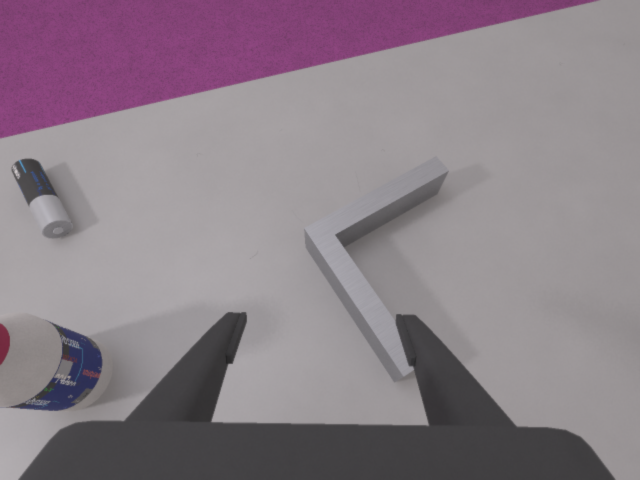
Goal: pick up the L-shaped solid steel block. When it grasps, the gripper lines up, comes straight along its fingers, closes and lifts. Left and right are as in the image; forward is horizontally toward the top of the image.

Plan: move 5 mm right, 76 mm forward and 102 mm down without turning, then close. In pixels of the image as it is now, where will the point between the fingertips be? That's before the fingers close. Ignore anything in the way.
(327, 246)

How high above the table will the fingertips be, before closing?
32 mm

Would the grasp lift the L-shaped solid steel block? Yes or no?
No

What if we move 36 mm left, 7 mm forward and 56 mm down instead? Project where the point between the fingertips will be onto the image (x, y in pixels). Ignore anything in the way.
(250, 331)

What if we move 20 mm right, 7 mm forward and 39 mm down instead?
(363, 323)

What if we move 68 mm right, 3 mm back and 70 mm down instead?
(447, 355)

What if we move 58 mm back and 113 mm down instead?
(320, 466)

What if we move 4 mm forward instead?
(321, 307)

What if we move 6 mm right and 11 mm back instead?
(336, 347)

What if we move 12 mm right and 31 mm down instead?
(346, 334)

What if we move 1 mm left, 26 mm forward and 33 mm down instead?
(319, 280)
